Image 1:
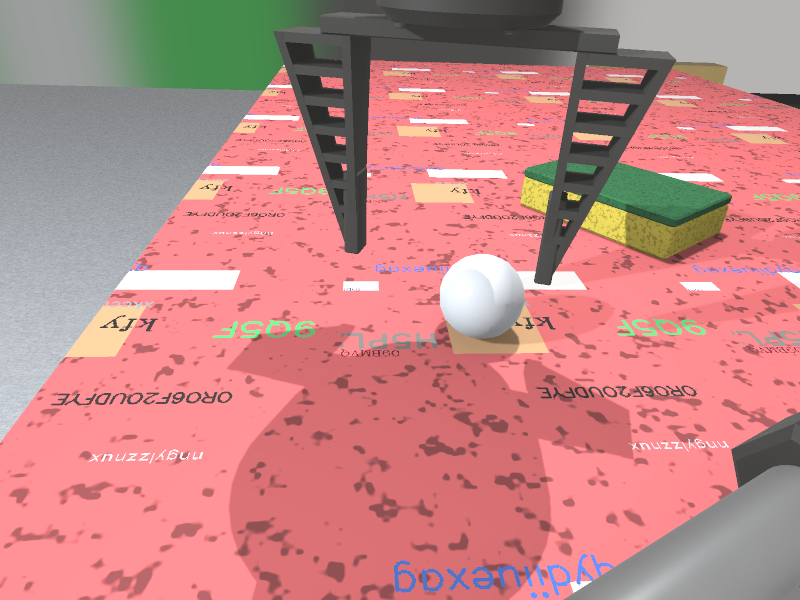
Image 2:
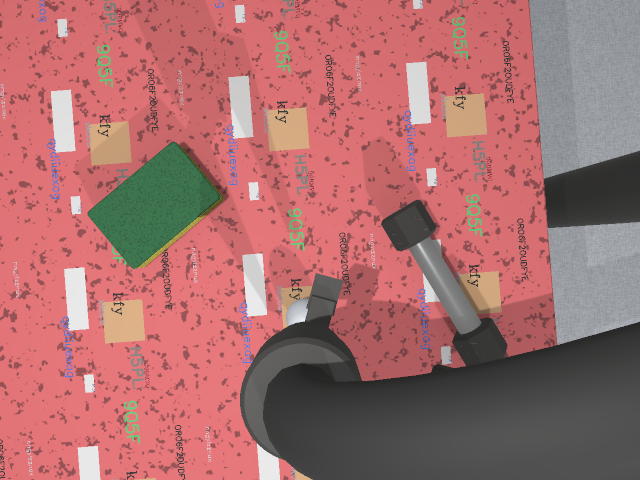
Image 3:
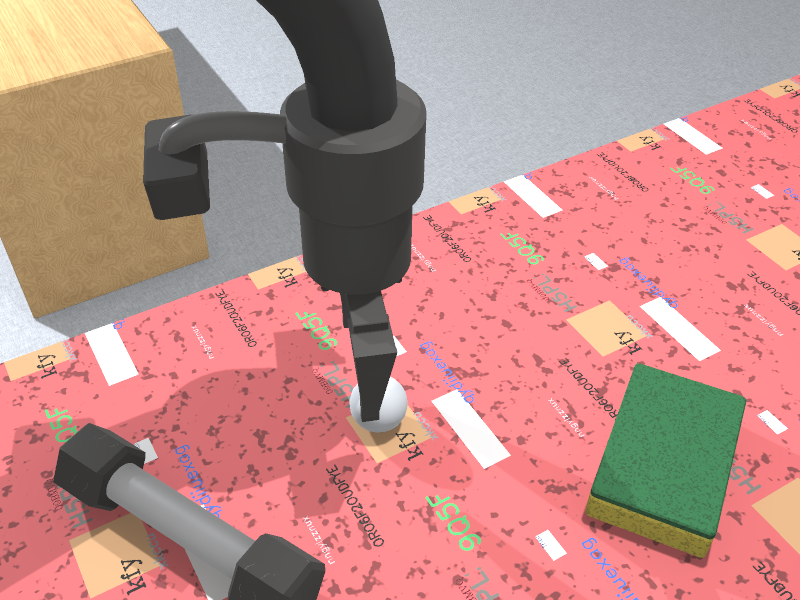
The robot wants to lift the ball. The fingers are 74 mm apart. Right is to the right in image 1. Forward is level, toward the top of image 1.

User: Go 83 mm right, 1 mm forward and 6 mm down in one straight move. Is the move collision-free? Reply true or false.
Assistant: false
